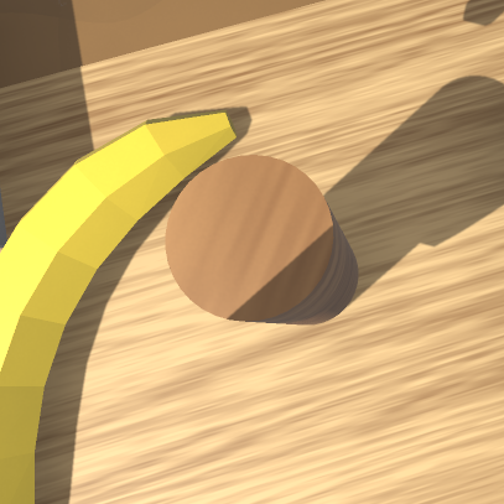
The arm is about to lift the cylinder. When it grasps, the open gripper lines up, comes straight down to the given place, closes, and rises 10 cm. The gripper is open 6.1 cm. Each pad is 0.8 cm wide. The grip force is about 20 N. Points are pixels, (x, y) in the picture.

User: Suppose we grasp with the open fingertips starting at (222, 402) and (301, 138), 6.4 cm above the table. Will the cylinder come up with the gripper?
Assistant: Yes
